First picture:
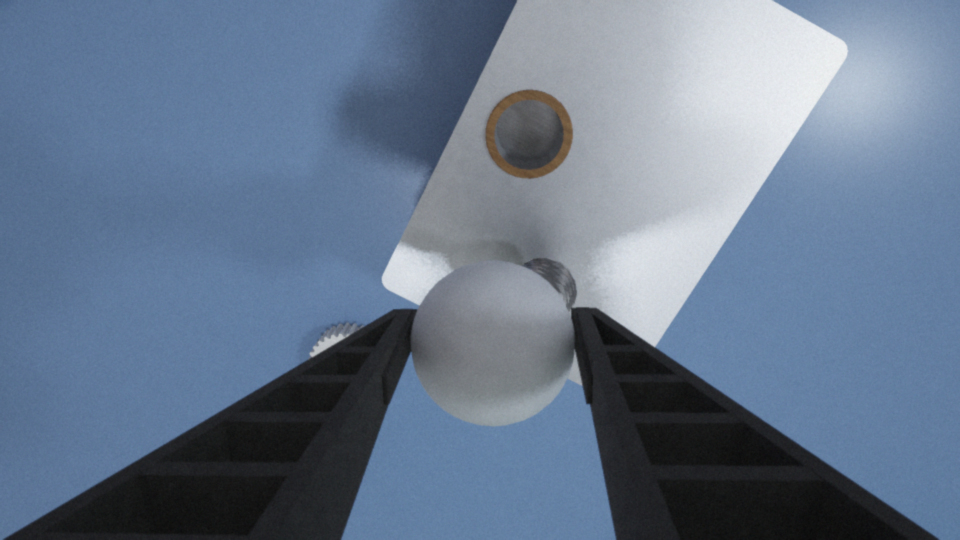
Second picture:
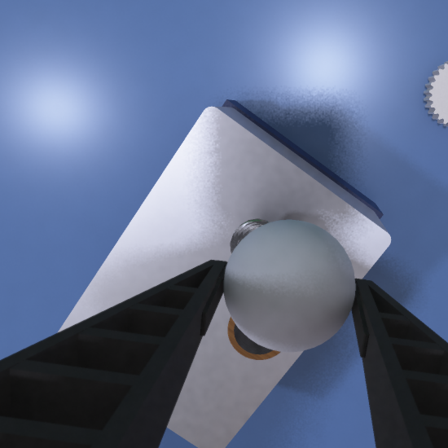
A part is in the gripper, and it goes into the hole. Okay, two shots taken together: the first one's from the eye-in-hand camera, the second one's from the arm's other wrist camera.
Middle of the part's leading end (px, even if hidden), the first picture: [546, 287]
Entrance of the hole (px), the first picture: [529, 135]
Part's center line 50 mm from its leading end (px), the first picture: [467, 367]
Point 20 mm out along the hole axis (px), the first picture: [530, 144]
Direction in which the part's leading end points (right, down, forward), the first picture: [0.39, -0.28, 0.88]
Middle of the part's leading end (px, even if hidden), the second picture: [254, 243]
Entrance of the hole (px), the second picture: [258, 332]
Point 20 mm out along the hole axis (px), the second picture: [252, 357]
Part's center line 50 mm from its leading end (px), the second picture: [305, 304]
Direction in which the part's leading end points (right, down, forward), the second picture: [-0.27, -0.28, 0.92]
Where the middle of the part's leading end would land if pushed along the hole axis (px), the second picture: [258, 233]
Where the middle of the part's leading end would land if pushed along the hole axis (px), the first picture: [544, 270]

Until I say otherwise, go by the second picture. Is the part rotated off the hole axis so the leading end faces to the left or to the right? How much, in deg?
Left, 19 degrees

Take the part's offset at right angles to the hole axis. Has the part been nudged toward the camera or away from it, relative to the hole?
Toward it

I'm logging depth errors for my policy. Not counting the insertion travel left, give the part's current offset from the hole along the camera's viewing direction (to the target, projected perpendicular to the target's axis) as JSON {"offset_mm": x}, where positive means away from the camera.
{"offset_mm": -36.0}

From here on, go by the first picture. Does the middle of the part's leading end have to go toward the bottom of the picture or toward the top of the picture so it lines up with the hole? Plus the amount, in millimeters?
Up, 36.8 mm

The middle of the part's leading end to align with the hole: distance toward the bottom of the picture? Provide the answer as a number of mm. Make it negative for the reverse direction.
-36.8
